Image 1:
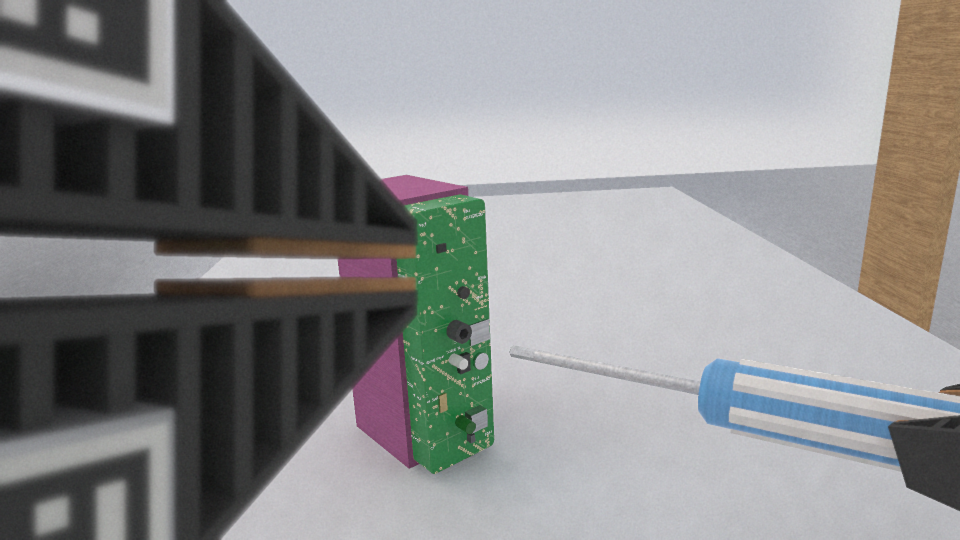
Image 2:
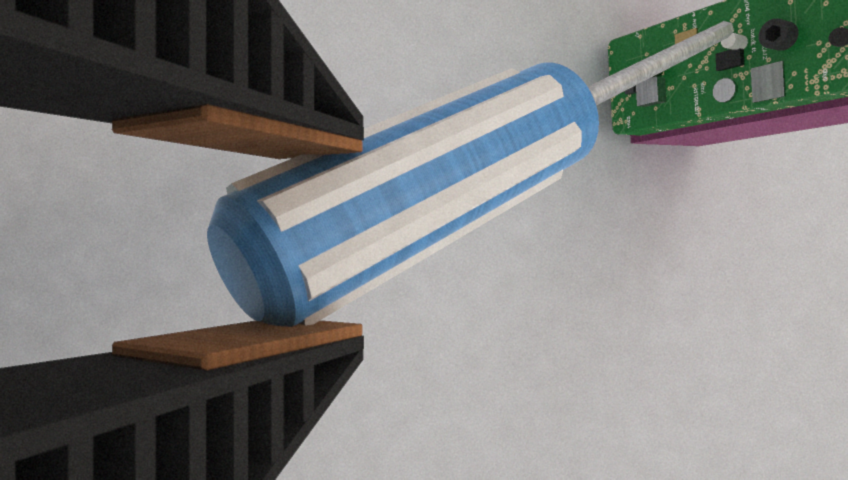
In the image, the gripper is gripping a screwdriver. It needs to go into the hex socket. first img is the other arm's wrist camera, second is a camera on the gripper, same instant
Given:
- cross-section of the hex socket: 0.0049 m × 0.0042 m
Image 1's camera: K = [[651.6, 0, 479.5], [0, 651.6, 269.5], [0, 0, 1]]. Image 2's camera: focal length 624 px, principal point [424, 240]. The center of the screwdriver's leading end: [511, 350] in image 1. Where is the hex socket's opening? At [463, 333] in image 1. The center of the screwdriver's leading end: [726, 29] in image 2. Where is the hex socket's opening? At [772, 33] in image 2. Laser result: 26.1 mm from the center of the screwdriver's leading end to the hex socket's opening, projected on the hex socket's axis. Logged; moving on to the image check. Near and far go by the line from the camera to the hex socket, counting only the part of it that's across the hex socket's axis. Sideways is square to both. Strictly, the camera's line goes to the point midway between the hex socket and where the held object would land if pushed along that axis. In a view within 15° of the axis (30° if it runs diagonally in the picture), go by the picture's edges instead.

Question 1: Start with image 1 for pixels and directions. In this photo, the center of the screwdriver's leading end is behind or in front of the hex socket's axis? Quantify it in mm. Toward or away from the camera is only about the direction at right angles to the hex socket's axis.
2 mm behind

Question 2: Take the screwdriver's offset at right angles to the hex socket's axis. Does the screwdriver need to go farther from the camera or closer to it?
Closer to the camera, by 2 mm.

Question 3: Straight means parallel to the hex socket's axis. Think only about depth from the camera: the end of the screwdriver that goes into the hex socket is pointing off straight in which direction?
Toward the camera

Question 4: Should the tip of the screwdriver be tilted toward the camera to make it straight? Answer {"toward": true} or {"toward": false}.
{"toward": false}
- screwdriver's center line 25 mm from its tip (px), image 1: [574, 363]
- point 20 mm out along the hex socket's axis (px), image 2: [735, 23]
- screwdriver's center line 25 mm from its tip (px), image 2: [676, 53]
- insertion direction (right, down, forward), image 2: [0.82, -0.06, 0.57]
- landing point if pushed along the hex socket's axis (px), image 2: [775, 41]
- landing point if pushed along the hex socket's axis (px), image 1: [468, 330]
